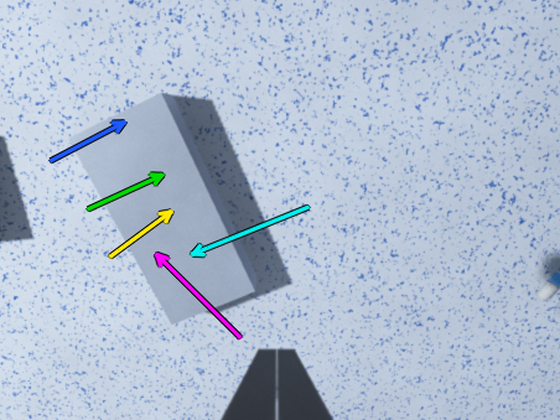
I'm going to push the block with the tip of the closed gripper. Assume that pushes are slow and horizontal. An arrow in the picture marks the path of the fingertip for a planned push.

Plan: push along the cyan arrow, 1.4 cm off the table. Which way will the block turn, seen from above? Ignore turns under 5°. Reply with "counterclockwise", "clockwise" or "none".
clockwise
